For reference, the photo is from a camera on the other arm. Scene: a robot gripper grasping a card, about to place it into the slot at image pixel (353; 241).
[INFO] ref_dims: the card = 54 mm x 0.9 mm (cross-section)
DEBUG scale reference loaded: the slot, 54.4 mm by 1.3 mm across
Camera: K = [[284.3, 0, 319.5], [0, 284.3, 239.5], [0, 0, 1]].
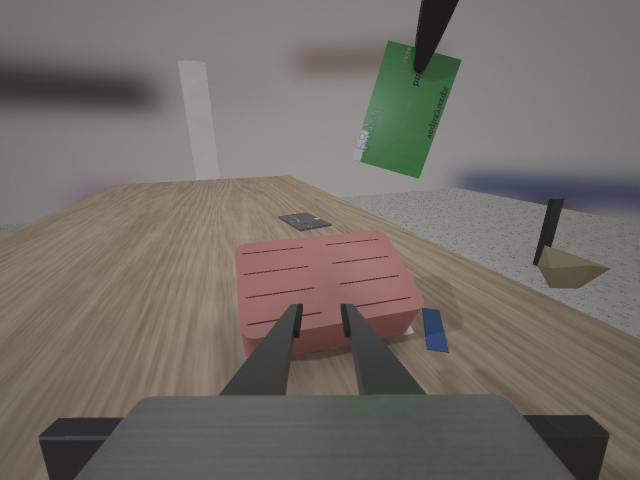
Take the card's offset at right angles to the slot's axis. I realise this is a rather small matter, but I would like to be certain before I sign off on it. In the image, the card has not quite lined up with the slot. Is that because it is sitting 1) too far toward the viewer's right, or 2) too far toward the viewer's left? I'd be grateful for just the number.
1

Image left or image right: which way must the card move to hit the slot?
Image left

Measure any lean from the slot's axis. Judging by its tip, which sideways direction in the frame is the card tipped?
Left

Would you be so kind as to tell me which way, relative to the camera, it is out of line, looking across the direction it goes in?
Away from the camera

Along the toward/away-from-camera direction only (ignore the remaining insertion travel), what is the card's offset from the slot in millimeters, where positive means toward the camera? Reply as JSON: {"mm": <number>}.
{"mm": -7.9}

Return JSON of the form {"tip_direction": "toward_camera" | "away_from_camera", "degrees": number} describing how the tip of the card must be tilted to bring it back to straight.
{"tip_direction": "away_from_camera", "degrees": 32}

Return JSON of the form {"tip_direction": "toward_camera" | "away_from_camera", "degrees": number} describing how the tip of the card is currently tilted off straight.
{"tip_direction": "toward_camera", "degrees": 32}

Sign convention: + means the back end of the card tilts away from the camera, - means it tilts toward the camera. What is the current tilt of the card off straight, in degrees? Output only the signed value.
+32
